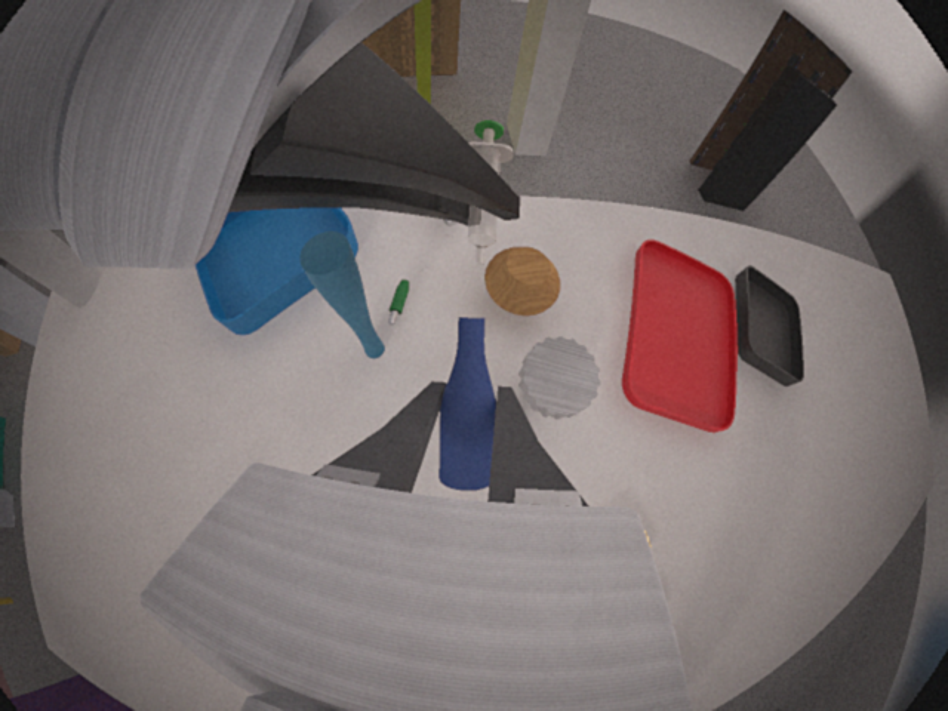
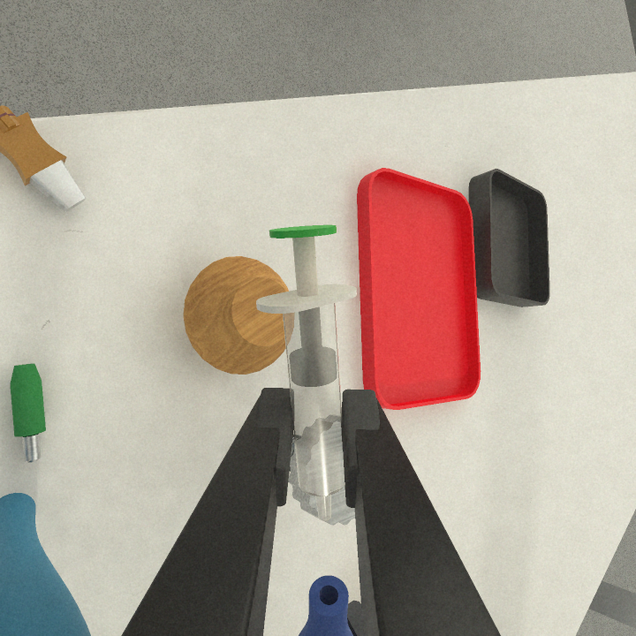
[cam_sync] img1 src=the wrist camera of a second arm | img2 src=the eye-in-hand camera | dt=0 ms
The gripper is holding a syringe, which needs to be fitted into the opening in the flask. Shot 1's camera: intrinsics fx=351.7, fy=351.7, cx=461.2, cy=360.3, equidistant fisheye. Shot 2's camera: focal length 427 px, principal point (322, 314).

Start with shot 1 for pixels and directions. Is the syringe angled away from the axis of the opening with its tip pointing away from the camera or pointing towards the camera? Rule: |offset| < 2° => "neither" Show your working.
Tip at (479, 263)
50 mm back along its center line: (486, 167)
If it were straight, that would be at (482, 156)
The difference has a component of 9.0 px away from the camera
At about 0.87 px/mm, that's 9.0 / 0.87 = 10.3 mm
Its tail end leans asin(10.3 / 50) = 12° that way, so its tip points towards the camera
So: towards
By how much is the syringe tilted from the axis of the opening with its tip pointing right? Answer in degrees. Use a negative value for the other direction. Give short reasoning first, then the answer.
Tip at (479, 263)
50 mm back along its center line: (486, 167)
If it were straight, that would be at (482, 156)
The difference has a component of 4.9 px right
At about 2.2 px/mm, that's 4.9 / 2.2 = 2.2 mm
Its tail end leans asin(2.2 / 50) = 3° that way, so its tip points left
So: -3
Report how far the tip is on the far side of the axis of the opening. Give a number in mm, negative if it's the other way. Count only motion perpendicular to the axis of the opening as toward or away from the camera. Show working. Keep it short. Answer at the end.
Shot 1: tip at (479, 263), opening at (471, 317)
Shot 2: tip at (325, 516), opening at (328, 594)
Let g be the gap along the axis, d the offset away from shot 1's camera, and s the offset to the right in shot 1
s ≈ 2.8 mm
In shot 1 it looks 22.9 mm out along the axis: 1.0 g + 0.01 d = 22.9
In shot 2 it looks 17.3 mm out along the axis: 0.51 g + 0.66 d + 0.55 s = 17.3
Solving: g = 22.8 mm, d = 6.2 mm
So: 6.2
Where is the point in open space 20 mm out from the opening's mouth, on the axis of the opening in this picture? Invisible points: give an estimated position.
(473, 268)
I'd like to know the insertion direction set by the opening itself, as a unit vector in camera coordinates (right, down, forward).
[-0.03, 0.99, 0.13]
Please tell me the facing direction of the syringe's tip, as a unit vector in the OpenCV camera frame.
[-0.08, 0.99, -0.07]
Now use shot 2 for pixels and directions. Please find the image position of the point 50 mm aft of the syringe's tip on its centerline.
(311, 337)
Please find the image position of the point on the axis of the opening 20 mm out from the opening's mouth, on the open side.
(330, 546)
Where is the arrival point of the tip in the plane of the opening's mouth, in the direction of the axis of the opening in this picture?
(323, 571)
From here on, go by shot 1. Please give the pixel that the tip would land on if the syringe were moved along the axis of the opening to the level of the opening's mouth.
(478, 317)
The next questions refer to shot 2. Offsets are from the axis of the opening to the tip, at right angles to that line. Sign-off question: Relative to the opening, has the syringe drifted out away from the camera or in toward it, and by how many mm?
Out away from the camera, 6.6 mm
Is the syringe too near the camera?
No
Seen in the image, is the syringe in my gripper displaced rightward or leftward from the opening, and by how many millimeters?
Leftward, 1.9 mm
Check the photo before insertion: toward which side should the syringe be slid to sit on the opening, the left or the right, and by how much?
The right, 1.9 mm
